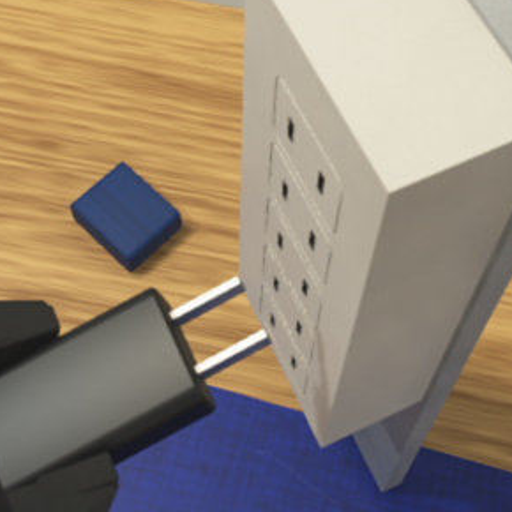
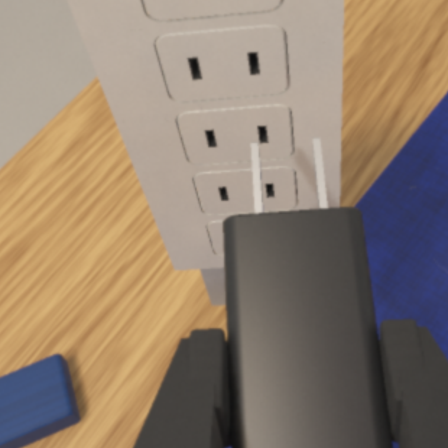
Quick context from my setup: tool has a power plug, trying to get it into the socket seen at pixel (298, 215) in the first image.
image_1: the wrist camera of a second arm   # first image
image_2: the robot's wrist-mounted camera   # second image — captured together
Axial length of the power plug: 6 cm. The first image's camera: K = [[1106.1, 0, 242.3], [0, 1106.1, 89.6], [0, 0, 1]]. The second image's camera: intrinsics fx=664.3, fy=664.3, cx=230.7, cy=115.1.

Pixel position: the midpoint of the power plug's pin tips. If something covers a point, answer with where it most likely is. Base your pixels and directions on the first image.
(255, 309)
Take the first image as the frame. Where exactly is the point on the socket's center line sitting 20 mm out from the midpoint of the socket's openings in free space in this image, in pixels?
(210, 251)
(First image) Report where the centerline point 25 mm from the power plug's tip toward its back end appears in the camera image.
(149, 366)
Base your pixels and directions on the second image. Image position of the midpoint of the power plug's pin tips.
(285, 144)
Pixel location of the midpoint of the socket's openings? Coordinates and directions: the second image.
(224, 66)
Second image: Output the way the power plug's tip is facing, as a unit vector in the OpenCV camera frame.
[-0.04, -0.90, 0.44]
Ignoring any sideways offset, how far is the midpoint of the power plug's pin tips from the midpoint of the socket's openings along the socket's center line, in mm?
15 mm
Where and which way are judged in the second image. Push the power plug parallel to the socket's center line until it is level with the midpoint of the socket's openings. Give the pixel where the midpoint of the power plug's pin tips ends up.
(281, 90)
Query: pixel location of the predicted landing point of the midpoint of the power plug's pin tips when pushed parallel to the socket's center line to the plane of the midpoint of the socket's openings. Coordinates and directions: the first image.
(320, 280)
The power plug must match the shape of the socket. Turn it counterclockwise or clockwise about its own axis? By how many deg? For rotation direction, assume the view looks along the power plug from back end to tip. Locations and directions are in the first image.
0.3° counterclockwise
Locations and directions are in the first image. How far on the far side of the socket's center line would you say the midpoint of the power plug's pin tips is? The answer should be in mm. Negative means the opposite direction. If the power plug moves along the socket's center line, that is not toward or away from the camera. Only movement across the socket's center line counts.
5
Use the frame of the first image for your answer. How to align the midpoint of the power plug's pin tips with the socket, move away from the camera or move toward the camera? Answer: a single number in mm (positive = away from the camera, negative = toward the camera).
-5
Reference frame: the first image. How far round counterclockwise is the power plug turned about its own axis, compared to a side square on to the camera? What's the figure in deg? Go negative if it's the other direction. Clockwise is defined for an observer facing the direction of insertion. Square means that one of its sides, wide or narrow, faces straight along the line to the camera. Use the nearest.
18.7
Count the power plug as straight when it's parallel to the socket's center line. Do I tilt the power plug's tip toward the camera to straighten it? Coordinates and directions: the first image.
No.
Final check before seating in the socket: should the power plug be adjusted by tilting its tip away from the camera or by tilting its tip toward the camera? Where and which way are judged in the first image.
It should be adjusted by tilting its tip 12.6° away from the camera.
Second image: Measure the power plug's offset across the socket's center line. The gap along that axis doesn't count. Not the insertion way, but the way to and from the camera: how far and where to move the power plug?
9 mm closer to the camera
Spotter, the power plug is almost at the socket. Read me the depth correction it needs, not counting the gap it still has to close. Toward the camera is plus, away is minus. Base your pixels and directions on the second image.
+9 mm
